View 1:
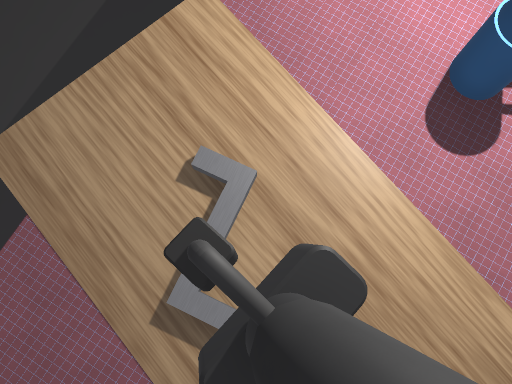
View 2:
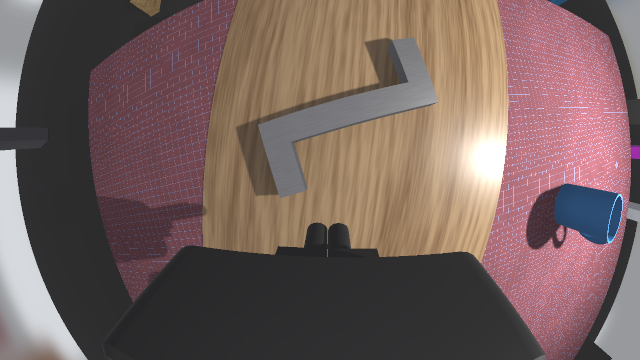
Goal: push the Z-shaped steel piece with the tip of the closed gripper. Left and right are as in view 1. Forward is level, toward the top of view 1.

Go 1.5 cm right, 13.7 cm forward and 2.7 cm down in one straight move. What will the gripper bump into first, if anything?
Nothing
